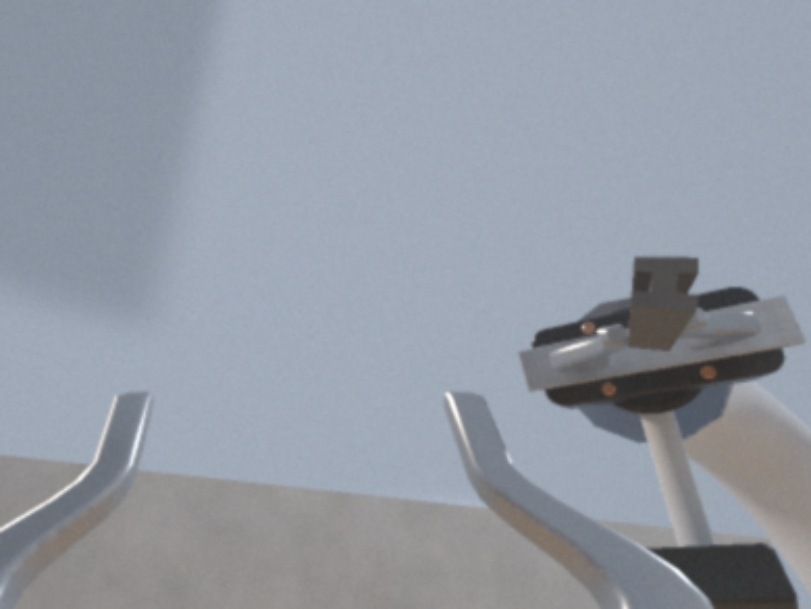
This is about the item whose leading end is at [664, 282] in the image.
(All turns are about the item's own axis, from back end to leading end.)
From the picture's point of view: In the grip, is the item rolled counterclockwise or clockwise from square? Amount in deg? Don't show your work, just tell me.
clockwise, 20°

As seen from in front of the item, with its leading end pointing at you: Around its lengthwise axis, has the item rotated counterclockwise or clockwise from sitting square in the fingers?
clockwise
